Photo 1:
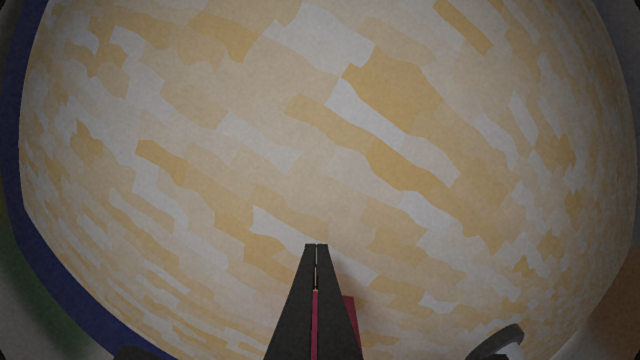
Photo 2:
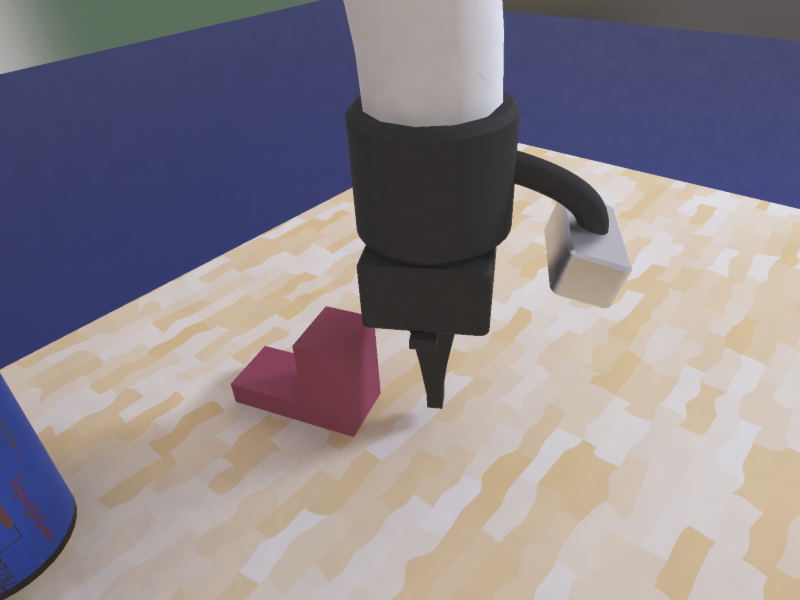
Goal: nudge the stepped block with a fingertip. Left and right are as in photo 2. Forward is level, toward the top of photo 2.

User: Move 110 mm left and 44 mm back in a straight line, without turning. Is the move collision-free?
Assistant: No
